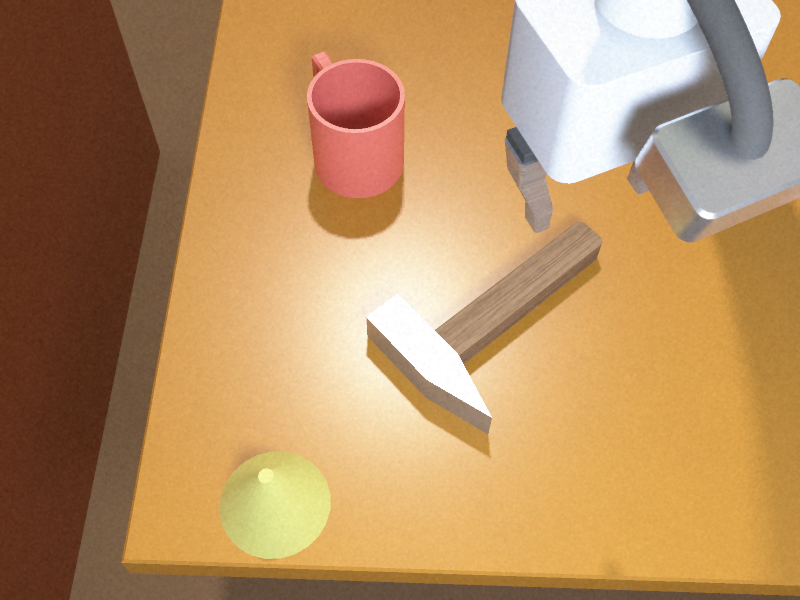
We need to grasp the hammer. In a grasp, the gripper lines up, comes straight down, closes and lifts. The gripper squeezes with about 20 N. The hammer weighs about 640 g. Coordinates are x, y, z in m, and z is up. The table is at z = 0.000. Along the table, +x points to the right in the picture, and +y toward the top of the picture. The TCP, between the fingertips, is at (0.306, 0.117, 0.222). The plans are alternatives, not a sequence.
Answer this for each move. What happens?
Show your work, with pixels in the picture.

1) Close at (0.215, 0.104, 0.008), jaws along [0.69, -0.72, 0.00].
Open fingertips: (380, 375) and (431, 424)
Their height above the table: 0.008 m
Way in: clear.
Between the pads: nothing. They close 0.008 m to the side of it.
Answer: The fingers miss it, and close on air.

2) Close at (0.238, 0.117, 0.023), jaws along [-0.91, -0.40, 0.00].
Open fingertips: (404, 387) and (471, 360)
Their height above the table: 0.023 m
Way in: clear.
The fingers overlap it by 0.006 m from their tips.
Width at the pads: 0.029 m
Once gripped, the pads press on it about 10° from head-on.
Weight: about 640 g
Center of mass: (431, 352), 0.021 m horizontally from the middle of where it's gripped
The pads can hold that.
Answer: It's held firmly, and lifts cleanly.
